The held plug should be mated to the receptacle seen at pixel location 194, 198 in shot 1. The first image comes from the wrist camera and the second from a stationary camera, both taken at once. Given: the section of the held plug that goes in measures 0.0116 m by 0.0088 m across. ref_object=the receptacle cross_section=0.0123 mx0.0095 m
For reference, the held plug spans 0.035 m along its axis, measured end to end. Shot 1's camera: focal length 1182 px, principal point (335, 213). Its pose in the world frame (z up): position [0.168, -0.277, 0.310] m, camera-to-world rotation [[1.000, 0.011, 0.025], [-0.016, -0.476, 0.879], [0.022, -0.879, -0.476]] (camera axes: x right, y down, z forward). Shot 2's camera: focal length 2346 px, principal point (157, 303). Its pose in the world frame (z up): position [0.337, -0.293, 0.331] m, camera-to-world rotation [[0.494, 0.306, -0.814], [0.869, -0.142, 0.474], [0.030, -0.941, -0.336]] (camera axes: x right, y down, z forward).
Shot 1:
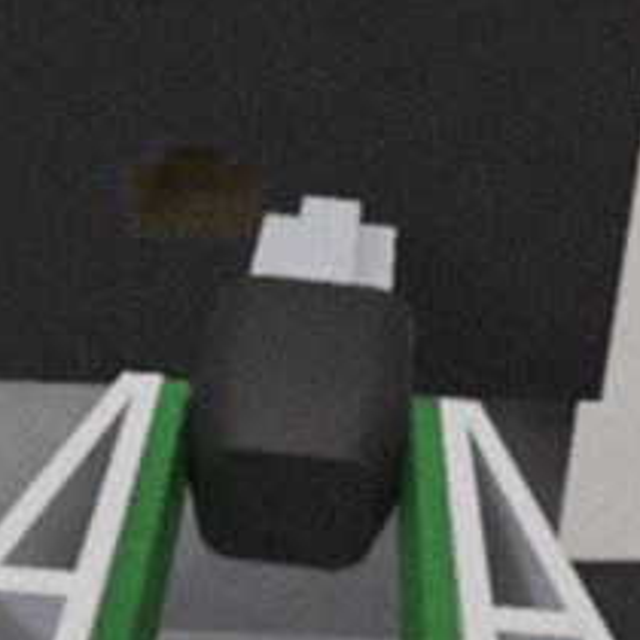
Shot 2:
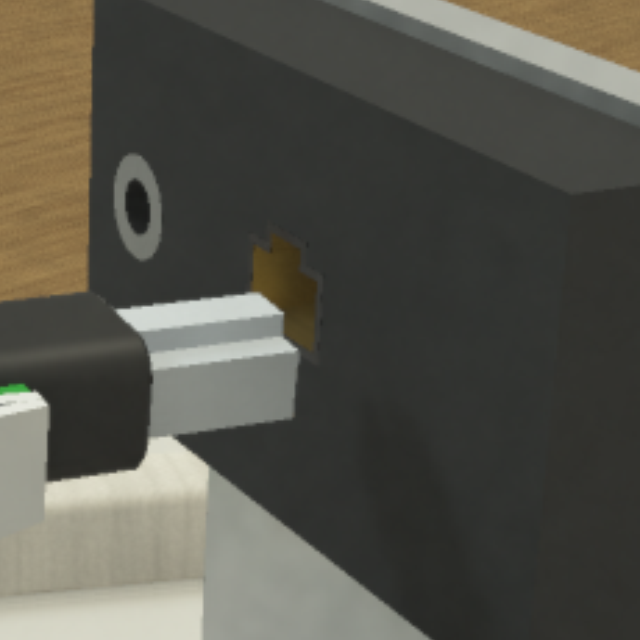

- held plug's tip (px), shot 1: (327, 251)
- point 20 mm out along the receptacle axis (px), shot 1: (162, 308)
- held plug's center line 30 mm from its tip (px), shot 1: (293, 466)
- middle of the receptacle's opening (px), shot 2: (283, 297)
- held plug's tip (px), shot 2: (268, 358)
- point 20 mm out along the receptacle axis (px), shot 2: (98, 324)
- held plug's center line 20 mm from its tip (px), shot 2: (64, 385)
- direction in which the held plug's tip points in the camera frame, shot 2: [0.91, -0.11, 0.40]
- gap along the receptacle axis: 9.3 mm
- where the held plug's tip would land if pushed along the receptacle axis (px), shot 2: (356, 344)
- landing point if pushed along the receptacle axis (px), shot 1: (330, 203)
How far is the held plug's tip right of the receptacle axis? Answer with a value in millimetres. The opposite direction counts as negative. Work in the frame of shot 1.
13.4
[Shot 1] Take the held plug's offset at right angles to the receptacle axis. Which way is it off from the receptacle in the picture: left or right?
Right
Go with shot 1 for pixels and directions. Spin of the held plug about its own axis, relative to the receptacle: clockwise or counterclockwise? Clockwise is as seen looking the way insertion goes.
clockwise
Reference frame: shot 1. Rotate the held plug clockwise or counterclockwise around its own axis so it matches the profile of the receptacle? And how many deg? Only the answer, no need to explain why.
counterclockwise, 4 degrees
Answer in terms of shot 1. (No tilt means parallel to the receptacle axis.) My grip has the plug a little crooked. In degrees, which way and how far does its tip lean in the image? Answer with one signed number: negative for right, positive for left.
-3°
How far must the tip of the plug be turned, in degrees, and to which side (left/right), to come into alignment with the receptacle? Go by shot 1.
3 degrees, left
